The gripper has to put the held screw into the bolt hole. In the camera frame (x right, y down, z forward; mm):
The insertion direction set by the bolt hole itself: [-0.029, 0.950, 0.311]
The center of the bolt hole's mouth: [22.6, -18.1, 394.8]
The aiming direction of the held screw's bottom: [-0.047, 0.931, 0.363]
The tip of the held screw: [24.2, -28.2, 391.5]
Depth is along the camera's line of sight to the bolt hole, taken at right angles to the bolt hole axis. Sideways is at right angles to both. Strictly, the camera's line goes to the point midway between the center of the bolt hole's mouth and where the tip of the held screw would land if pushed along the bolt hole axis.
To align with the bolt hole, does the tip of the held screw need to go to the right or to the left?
Left

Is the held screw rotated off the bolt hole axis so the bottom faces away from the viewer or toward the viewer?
Away

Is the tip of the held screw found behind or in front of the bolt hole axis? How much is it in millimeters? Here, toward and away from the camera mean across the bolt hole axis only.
Behind, 0.1 mm

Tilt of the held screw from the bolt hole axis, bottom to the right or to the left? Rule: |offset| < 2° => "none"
none
